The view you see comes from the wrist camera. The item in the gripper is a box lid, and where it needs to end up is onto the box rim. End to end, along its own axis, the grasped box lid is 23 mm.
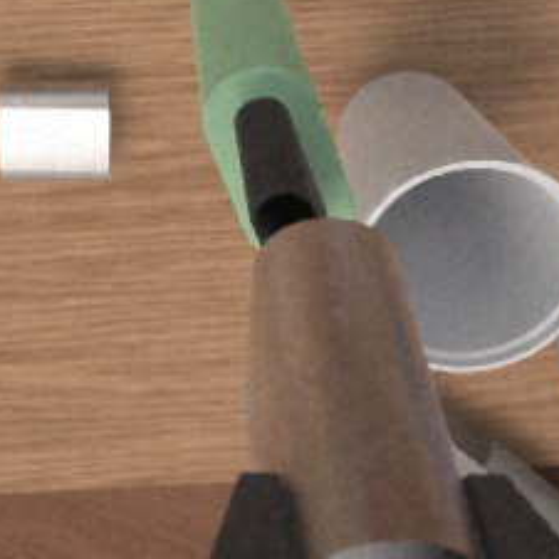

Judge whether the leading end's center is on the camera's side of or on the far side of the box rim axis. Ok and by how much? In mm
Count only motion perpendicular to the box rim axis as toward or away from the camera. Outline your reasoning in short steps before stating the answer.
Leading end at (317, 328), box rim at (303, 265)
Gap along the axis ≈ 17.3 mm
Pushed straight on, it lands at (288, 204)
Its miss has a component of 62.9 px towards the camera
Scale that way ≈ 9.35 px/mm
Offset = 62.9 / 9.35 = 6.7 mm
=> 6.7 mm to the camera's side

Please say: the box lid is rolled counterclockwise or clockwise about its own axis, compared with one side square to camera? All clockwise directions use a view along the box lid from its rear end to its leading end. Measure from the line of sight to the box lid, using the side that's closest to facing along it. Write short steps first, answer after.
Across its leading end, its midline runs from (248, 328) to (386, 328)
Square to the camera, that would run from (248, 337) to (386, 318)
So it's rolled about 12° clockwise
=> Clockwise

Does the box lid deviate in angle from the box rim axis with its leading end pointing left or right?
Right

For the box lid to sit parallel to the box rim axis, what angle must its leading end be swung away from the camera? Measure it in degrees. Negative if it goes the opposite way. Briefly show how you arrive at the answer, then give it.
If it were straight, the box lid would be seen about 39° from end-on
It's seen about 49° from end-on
Its rear end leans 49 - 39 = 10° away from the camera, so its leading end points towards the camera
=> 10

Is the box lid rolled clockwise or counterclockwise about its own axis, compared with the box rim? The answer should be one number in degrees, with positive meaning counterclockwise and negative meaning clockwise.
-21

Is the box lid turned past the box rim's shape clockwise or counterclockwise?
clockwise
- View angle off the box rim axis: 36°
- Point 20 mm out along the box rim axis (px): (341, 425)
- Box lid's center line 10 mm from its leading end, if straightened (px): (340, 427)
